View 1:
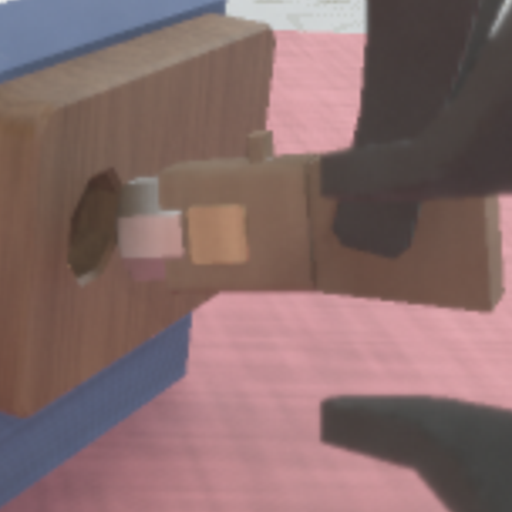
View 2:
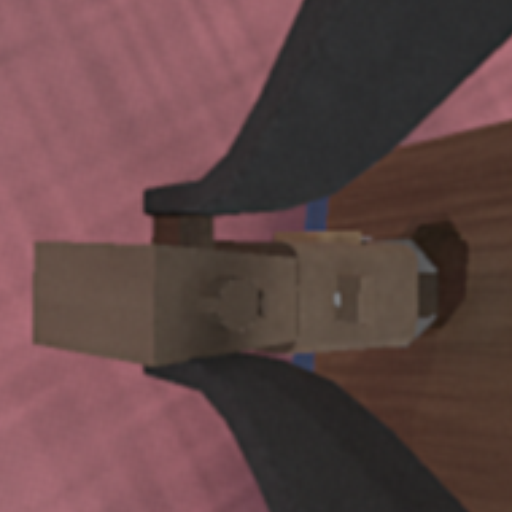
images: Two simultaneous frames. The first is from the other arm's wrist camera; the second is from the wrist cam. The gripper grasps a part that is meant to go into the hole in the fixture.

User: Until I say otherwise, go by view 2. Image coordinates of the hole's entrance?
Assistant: (424, 274)

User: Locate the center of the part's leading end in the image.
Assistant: (395, 291)

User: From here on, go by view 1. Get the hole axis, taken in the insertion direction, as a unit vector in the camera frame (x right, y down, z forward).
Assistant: [-0.86, -0.22, 0.47]

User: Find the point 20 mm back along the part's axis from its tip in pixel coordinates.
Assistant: (271, 223)

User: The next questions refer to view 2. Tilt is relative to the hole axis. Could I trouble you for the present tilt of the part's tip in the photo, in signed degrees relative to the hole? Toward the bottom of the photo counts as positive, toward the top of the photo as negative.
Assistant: -6.9°

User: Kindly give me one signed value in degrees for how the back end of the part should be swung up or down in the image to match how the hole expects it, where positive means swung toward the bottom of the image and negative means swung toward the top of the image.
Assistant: -6.9°

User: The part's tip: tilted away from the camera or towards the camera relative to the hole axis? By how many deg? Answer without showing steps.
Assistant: 13.9° away

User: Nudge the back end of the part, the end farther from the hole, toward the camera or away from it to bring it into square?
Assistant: Away from it

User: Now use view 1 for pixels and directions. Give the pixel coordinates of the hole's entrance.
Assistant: (96, 226)

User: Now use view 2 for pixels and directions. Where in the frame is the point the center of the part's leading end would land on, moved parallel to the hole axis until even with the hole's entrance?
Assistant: (422, 295)

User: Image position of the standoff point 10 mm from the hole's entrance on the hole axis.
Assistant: (360, 264)

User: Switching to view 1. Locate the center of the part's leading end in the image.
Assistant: (132, 228)

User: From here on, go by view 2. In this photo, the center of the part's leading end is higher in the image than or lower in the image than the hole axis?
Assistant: Lower

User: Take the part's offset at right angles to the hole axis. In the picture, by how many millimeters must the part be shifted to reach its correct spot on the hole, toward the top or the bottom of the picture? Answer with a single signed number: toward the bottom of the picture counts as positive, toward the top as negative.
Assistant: -2.8 mm

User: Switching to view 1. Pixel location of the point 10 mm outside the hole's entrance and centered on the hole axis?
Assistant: (160, 242)

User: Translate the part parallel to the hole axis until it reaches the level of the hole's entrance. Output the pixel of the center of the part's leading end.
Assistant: (106, 222)

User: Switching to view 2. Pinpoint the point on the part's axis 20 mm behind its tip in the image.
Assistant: (283, 294)

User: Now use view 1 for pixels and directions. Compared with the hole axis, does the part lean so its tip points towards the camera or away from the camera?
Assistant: Towards

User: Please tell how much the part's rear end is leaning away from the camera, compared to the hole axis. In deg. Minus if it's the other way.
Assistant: +4.1
